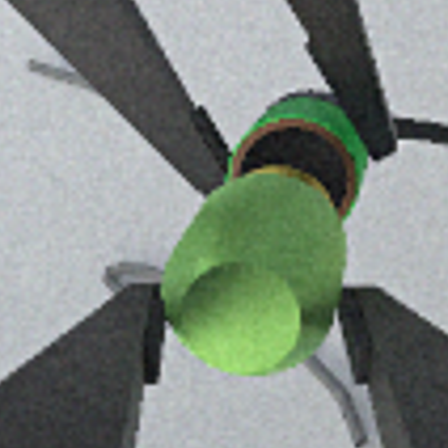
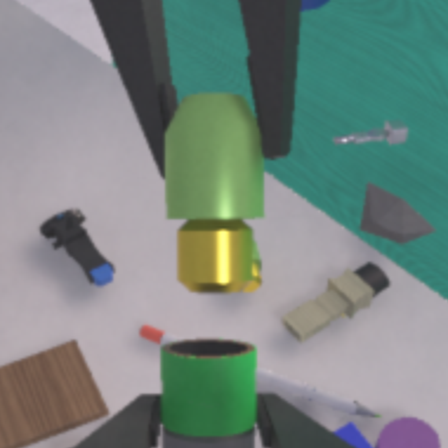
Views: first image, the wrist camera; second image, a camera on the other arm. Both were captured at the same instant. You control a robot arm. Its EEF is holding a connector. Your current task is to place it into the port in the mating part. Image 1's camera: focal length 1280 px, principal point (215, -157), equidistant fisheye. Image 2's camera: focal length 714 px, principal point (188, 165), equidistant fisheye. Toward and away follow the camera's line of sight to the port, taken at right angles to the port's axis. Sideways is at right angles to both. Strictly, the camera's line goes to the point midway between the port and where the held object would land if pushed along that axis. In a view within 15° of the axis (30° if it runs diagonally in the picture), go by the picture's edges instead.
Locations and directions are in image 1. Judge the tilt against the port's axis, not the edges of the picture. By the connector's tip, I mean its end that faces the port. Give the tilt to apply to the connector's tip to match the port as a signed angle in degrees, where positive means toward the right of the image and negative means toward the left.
+2°
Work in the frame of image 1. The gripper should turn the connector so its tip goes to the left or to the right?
So the tip goes to the right.
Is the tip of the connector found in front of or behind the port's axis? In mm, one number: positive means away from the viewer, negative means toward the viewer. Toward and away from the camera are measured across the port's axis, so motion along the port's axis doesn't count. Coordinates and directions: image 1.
2
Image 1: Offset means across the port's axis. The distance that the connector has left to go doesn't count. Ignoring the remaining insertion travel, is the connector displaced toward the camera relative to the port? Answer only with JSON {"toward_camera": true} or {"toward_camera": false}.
{"toward_camera": false}
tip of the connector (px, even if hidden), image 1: (280, 216)
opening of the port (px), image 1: (292, 180)
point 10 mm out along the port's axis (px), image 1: (282, 197)
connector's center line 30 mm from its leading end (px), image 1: (249, 294)
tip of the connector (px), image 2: (215, 290)
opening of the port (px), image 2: (208, 347)
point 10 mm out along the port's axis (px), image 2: (208, 297)
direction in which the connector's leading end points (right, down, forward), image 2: [0.01, 1.00, -0.08]
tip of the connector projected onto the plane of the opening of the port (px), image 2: (215, 345)
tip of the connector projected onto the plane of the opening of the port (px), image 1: (291, 197)
